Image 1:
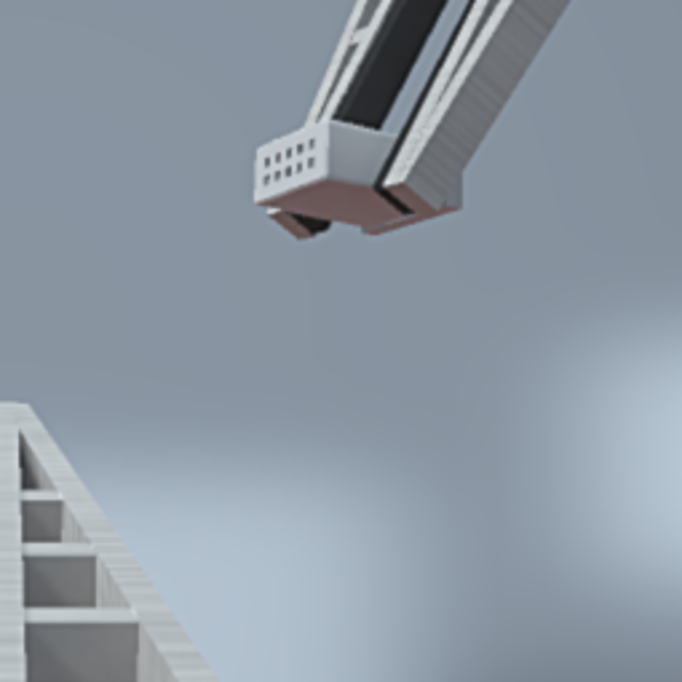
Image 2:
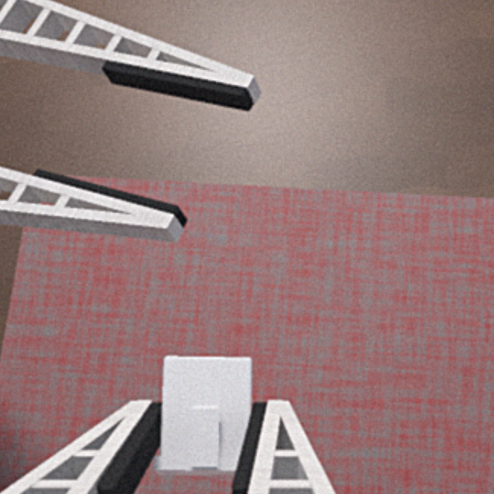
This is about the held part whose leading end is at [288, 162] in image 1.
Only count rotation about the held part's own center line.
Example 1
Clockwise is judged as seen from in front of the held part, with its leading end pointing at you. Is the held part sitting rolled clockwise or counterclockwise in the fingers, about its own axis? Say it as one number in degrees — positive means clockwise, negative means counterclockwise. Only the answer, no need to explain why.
-4
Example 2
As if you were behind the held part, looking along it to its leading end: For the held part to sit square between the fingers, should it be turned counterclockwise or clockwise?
counterclockwise
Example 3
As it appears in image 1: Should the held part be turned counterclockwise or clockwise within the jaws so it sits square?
clockwise
